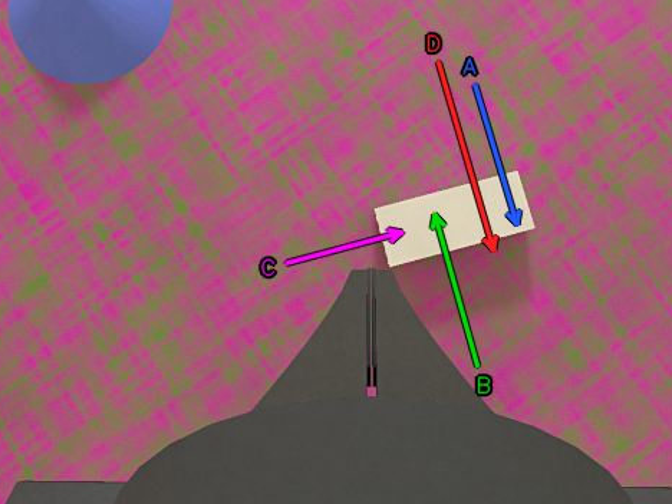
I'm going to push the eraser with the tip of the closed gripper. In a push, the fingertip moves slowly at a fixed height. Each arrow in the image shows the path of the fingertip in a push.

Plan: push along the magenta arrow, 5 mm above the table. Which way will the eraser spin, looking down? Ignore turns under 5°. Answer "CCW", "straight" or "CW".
straight
